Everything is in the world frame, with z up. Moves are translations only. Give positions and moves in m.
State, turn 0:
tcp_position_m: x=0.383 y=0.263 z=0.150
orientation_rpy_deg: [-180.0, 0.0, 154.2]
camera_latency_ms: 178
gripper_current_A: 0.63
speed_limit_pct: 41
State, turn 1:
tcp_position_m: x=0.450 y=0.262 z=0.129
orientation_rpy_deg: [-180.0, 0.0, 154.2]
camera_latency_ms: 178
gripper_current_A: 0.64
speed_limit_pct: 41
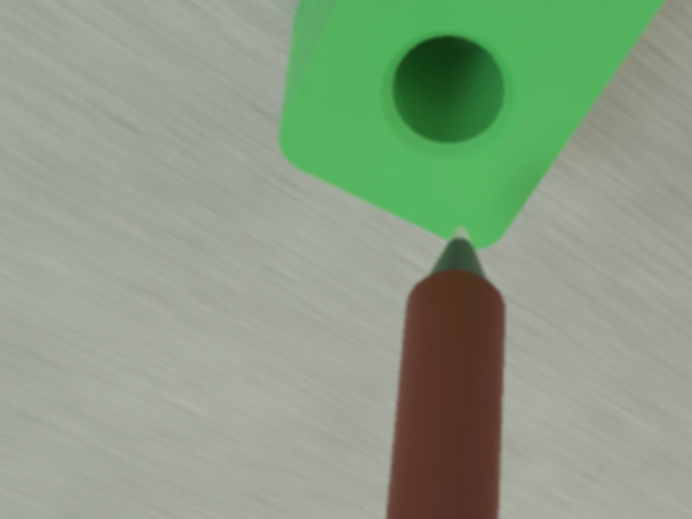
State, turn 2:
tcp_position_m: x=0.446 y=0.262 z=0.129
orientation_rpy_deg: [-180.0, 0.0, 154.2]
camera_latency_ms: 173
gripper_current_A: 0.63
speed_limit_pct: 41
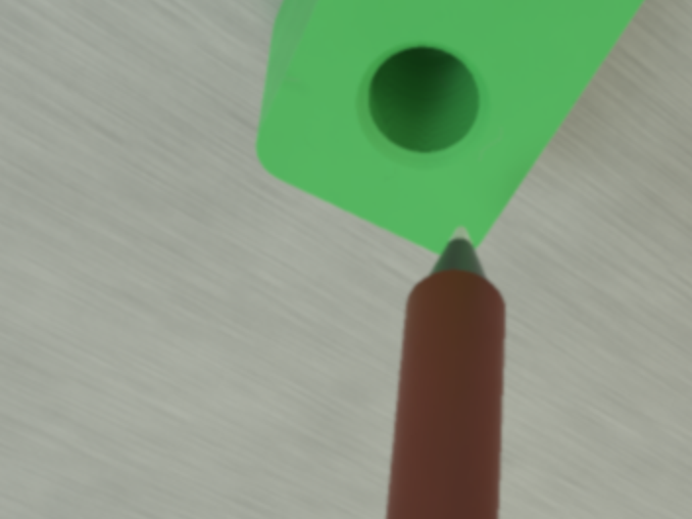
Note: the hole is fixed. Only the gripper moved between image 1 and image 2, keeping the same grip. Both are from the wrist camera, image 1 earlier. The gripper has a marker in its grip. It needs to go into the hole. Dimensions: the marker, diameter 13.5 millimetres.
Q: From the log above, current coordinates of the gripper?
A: x=0.446 y=0.262 z=0.129
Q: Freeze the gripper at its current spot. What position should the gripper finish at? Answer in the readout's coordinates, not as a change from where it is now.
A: x=0.446 y=0.262 z=0.129
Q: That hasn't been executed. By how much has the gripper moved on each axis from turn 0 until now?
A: x=0.063 y=-0.001 z=-0.021
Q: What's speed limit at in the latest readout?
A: 41%
